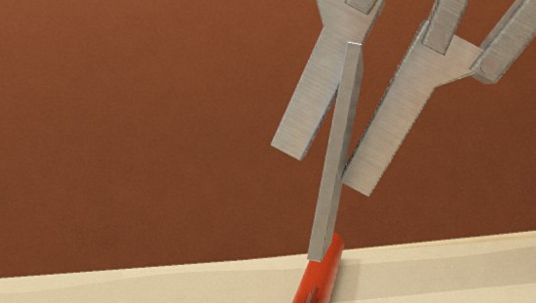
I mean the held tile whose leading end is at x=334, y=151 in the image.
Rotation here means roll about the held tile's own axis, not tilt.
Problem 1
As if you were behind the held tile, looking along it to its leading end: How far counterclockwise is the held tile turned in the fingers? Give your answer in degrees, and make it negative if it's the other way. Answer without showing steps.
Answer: -17
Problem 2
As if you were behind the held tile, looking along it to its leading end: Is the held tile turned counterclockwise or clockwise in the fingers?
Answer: Clockwise
